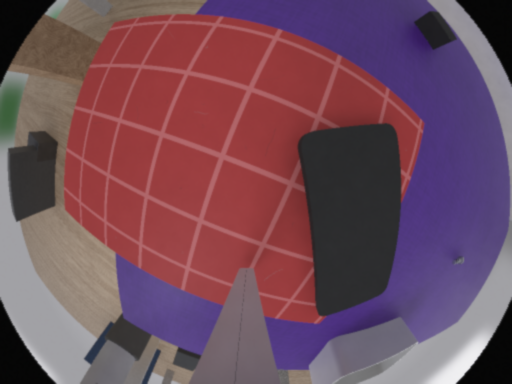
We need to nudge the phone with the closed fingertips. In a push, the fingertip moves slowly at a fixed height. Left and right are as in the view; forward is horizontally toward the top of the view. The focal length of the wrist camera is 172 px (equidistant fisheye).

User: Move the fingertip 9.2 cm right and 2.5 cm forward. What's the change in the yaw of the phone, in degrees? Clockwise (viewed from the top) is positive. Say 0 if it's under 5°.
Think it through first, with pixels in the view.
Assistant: The push goes from (246, 270) to (365, 235).
In the view, it goes mostly right.
The center of mass is at (360, 237).
The push's line passes through the center of mass.
Pushing right, through the center of mass, slides it with almost no turn.
Answer: 0

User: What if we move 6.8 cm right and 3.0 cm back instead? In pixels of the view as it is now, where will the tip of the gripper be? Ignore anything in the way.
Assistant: (326, 292)

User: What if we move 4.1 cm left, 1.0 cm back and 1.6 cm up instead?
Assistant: (189, 289)

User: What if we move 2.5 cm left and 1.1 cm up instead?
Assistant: (210, 277)
